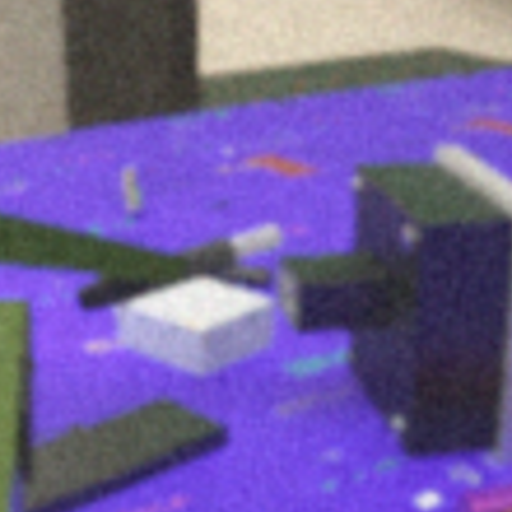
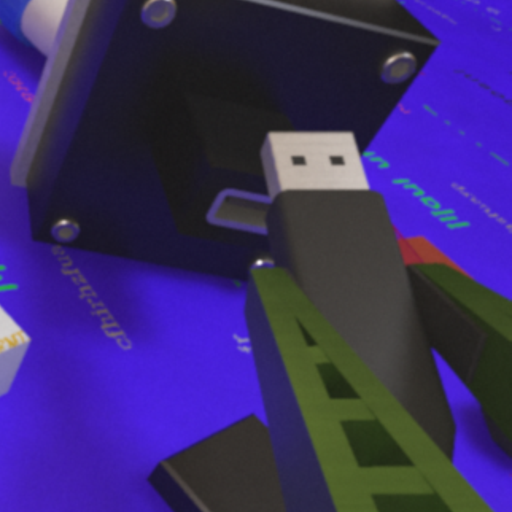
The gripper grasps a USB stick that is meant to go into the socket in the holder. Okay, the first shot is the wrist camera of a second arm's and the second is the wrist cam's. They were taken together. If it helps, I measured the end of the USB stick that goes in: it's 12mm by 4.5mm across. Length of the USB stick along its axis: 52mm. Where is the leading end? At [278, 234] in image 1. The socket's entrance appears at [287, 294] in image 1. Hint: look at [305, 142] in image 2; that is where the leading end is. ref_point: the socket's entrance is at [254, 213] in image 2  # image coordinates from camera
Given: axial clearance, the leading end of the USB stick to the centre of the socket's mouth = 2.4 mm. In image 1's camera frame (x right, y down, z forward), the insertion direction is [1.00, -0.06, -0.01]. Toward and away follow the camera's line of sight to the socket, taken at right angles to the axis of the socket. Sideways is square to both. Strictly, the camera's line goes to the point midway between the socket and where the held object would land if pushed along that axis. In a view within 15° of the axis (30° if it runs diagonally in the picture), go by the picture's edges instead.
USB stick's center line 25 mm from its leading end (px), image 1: [182, 266]
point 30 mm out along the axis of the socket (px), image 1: [168, 301]
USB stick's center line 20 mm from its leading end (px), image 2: [333, 251]
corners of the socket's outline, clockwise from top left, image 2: [226, 194], [295, 208], [280, 231], [212, 217]
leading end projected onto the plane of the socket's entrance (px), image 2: [300, 133]
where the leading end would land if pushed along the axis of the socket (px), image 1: [287, 234]

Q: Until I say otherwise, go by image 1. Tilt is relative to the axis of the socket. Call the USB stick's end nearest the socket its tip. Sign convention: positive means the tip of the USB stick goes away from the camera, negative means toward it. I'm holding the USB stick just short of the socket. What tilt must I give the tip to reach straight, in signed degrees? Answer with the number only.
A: 5

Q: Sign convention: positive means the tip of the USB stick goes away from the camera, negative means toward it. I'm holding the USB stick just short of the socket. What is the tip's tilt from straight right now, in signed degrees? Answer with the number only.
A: -5

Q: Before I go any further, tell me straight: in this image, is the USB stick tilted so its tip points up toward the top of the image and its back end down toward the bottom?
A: Yes

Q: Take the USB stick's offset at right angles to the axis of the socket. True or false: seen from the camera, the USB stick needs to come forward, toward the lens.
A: False

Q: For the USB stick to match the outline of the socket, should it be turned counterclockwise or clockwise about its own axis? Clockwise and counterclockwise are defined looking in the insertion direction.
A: clockwise

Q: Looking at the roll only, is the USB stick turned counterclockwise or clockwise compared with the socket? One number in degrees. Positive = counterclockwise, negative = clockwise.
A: +16

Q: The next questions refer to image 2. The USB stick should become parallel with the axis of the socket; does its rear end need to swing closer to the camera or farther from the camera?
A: closer

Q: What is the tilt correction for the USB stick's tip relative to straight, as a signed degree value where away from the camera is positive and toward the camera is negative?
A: +11°

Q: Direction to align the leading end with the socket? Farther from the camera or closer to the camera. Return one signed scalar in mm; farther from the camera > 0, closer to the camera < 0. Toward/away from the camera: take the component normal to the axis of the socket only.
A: +10.6

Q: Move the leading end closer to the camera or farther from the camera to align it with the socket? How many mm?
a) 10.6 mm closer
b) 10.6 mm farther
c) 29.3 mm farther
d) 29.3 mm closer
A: b
